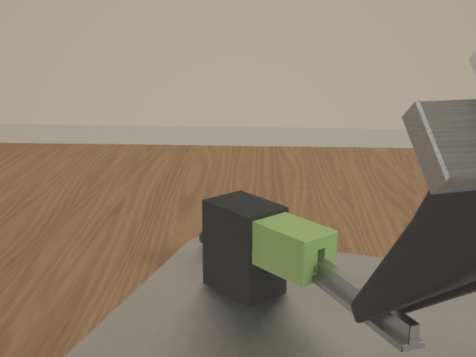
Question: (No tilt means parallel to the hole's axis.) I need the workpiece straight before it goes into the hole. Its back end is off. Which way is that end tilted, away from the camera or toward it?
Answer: Toward the camera.
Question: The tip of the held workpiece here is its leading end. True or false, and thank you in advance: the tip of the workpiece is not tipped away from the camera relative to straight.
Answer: False
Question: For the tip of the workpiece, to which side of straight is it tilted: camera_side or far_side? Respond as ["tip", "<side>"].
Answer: ["tip", "far_side"]
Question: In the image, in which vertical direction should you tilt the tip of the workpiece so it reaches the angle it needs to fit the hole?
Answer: Down
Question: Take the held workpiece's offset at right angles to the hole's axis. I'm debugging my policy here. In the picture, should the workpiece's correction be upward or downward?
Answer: Upward
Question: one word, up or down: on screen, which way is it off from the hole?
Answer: down
